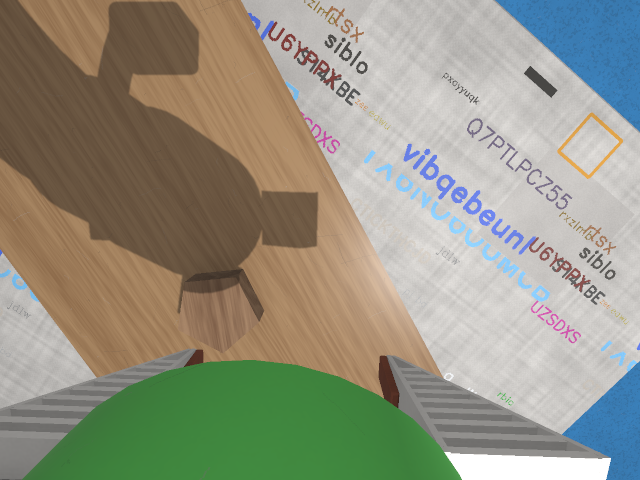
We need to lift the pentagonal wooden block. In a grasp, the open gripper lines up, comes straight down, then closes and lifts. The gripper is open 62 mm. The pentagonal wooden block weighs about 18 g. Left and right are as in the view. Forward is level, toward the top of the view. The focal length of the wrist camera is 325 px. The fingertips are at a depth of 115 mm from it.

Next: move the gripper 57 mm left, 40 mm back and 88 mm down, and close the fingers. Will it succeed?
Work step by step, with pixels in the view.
Open fingertips: (169, 340) and (265, 343)
Their height above the table: 11 mm
Way in: clear.
The fingers overlap it by 6 mm from their tips.
They meet a corner or a slope.
That's too steep for friction to hold.
Answer: No.
